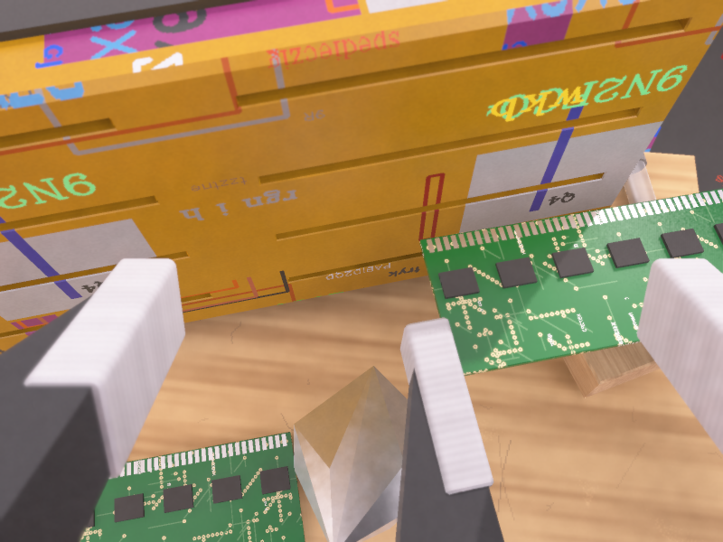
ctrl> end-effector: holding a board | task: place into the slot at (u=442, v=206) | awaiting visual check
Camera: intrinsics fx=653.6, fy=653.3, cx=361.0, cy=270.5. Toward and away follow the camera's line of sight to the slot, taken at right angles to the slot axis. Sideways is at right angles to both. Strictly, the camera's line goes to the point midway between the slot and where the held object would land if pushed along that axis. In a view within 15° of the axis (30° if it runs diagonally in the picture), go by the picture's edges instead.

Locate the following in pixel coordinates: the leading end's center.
[583, 213]

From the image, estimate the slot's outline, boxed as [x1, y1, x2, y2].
[278, 173, 602, 240]

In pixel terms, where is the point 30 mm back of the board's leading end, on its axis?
[628, 323]

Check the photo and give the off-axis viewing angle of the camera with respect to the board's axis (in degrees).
66°

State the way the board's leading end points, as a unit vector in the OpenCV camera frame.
[-0.20, -0.88, 0.43]

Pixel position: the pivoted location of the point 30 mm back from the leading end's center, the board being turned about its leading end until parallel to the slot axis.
[628, 323]

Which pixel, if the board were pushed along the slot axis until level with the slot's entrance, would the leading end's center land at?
[569, 180]

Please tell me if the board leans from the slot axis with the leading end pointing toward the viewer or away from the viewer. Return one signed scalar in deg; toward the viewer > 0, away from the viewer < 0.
0

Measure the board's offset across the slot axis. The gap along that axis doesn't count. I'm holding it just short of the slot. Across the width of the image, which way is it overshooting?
To the right.

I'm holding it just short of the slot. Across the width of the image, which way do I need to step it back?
To the left.

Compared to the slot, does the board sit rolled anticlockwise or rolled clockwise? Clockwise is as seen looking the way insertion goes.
Clockwise

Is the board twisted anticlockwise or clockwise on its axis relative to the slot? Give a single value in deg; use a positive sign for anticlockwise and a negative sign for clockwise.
-2
